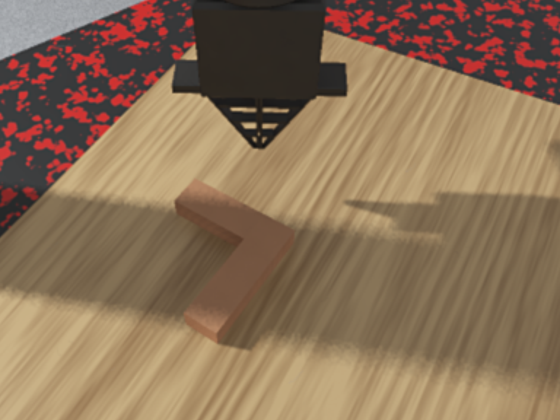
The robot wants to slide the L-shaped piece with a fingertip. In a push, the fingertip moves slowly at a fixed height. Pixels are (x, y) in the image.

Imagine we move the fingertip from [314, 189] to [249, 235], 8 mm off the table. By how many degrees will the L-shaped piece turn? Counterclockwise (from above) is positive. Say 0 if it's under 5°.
0
